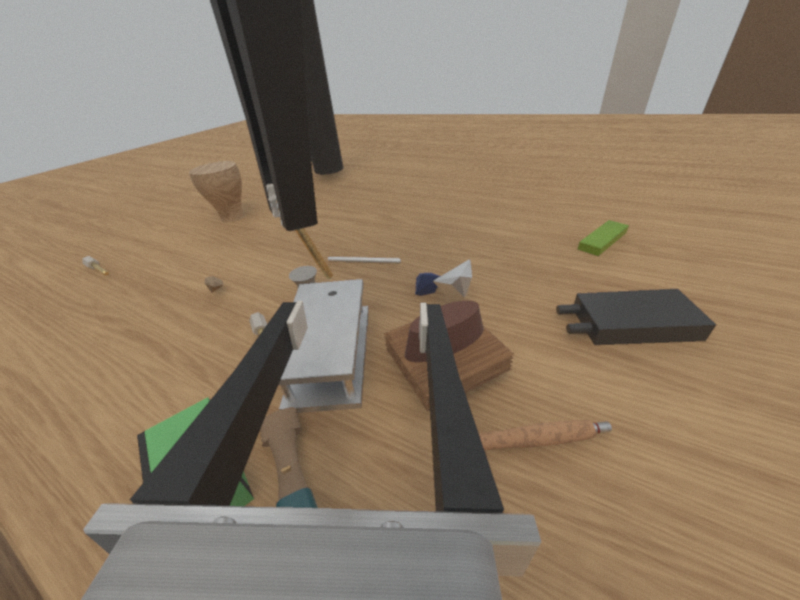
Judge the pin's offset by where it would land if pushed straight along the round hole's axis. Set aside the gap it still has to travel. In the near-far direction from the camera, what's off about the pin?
It's too near the camera.
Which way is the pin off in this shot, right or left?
It's off to the right.
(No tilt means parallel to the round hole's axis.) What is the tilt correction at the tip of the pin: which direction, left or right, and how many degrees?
Left, 16°
